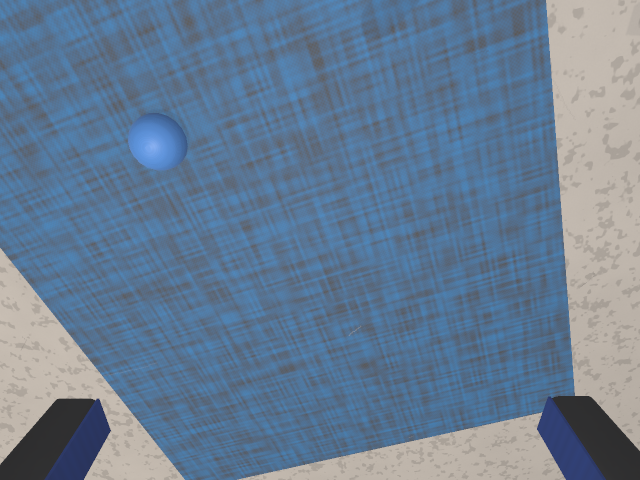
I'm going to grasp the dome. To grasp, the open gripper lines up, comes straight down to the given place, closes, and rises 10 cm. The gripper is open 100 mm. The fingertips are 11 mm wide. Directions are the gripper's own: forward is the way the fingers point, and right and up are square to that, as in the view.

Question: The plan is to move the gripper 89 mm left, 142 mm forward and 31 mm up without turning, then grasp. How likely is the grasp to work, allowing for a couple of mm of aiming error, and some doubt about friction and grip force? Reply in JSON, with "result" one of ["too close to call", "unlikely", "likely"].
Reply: {"result": "unlikely"}

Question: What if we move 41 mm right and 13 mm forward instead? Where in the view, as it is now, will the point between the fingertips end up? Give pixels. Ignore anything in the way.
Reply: (479, 370)

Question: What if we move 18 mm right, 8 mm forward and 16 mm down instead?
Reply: (390, 428)

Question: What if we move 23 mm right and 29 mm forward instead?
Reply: (400, 331)

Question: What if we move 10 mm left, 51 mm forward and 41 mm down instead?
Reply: (298, 377)
